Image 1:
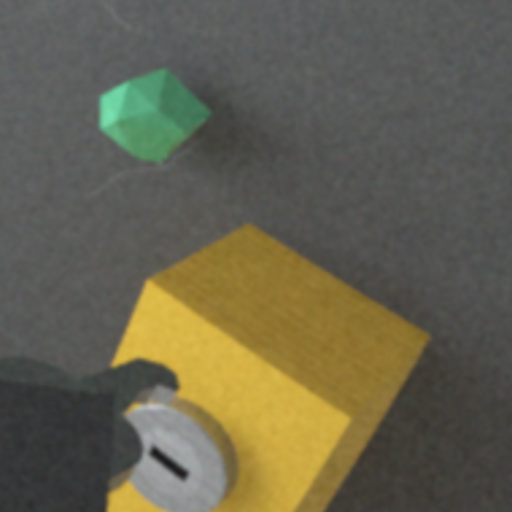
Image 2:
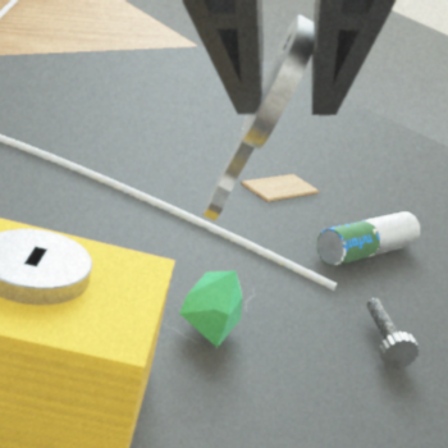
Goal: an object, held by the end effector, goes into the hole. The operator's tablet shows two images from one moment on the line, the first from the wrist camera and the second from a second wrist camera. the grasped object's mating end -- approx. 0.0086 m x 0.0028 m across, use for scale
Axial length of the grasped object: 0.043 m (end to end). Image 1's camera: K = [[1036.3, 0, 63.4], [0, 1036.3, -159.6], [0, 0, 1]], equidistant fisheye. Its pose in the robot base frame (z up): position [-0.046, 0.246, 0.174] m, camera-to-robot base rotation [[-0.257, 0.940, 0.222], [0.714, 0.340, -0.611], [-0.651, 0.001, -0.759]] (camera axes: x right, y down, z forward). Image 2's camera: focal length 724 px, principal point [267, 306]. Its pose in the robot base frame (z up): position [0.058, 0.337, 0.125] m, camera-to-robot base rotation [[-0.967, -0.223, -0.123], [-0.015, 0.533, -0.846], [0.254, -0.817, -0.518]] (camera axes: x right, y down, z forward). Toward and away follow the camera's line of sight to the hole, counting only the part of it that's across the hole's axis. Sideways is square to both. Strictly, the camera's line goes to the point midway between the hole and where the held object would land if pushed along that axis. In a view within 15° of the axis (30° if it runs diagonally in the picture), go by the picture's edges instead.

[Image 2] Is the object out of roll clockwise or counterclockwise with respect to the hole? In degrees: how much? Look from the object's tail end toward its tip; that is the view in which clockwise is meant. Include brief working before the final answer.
Across its tip, its midline runs from [203, 212] to [215, 218]
Matched to the hole, that would run from [203, 212] to [215, 218]
So it's rolled about 0°
=> 0 degrees

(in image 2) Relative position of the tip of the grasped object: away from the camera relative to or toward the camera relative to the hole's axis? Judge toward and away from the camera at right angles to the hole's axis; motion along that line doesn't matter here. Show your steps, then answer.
Image 2: tip at [209, 215], hole at [35, 256]
Image 1: tip at [166, 375], hole at [168, 463]
Let g be the gap along the axis, d the offset away from image 2's camera, and s the offset to the right in image 2
s ≈ 34.1 mm
In image 2 it looks 12.6 mm out along the axis: 0.86 g + 0.51 d - 0.06 s = 12.6
In image 1 it looks -11.0 mm across the axis (down is positive): -0.9 d - 0.43 s = -11.0
Solving: g = 19.4 mm, d = -4.1 mm
=> Toward

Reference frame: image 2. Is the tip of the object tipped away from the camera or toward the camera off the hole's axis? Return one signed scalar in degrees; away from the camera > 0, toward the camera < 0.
2

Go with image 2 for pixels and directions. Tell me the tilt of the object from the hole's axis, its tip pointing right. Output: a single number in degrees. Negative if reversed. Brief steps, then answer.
Tip at [209, 215]
30 mm back along its center line: [275, 87]
If it were straight, that would be at [243, 74]
The difference has a component of 33.7 px right
At about 5.29 px/mm, that's 33.7 / 5.29 = 6.4 mm
Its tail end leans asin(6.4 / 30) = 12° that way, so its tip points left
=> -12
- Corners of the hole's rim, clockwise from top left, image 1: [152, 443], [190, 472], [184, 482], [147, 454]
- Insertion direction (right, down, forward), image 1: [0.65, 0.00, 0.76]
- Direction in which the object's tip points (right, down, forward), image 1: [0.58, 0.20, 0.79]
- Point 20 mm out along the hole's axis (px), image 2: [44, 172]
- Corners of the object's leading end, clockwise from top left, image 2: [203, 210], [215, 215], [214, 221], [202, 215]
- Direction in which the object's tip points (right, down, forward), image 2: [-0.46, 0.75, 0.48]
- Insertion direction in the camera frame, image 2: [-0.25, 0.82, 0.52]
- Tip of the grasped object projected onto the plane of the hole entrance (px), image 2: [190, 293]
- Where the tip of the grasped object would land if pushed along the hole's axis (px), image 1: [235, 328]
